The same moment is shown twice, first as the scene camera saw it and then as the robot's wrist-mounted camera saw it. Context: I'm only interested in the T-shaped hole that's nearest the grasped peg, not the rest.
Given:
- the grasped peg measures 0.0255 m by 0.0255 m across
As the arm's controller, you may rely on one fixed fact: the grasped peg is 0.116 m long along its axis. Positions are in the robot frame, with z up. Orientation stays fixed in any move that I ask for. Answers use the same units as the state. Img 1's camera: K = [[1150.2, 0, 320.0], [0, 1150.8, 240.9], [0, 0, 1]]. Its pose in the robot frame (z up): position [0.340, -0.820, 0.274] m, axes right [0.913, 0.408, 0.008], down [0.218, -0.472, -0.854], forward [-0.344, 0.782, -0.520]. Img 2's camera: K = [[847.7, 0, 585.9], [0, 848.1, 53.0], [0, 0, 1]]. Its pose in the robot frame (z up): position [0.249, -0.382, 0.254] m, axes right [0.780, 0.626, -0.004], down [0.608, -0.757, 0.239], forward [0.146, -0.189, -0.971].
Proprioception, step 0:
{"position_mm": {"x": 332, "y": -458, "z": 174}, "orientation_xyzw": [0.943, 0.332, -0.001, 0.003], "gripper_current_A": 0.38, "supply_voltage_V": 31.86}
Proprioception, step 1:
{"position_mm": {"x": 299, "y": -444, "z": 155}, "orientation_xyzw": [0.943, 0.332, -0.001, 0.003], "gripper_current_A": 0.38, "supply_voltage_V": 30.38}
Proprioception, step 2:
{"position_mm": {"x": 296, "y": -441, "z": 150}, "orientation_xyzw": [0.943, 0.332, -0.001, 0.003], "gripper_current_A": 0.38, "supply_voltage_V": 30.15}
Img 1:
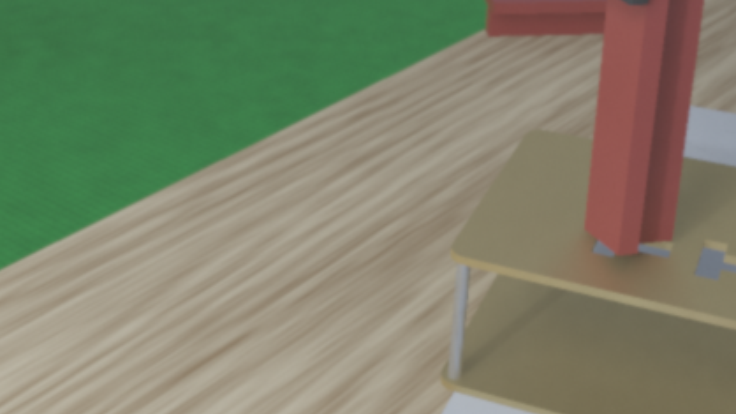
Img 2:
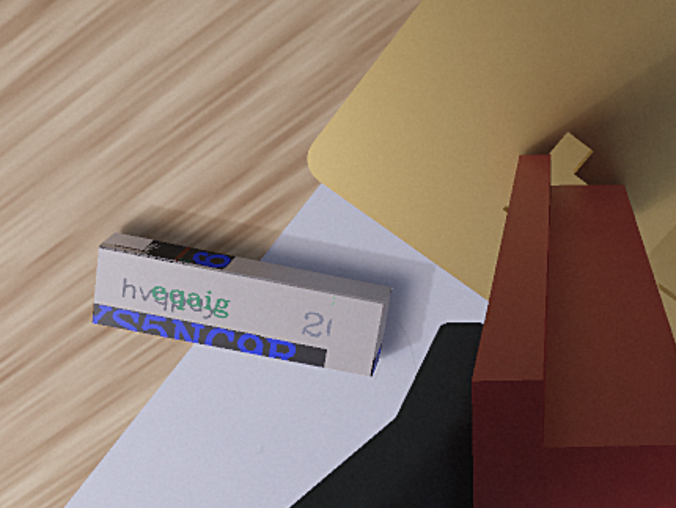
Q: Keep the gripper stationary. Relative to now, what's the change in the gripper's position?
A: {"x": 0, "y": 0, "z": 0}
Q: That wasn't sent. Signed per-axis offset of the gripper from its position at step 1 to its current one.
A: {"x": -3, "y": 3, "z": -5}
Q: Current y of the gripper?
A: -441
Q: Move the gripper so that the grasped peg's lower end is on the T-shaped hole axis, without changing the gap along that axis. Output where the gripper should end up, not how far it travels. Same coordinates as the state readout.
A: {"x": 297, "y": -440, "z": 150}
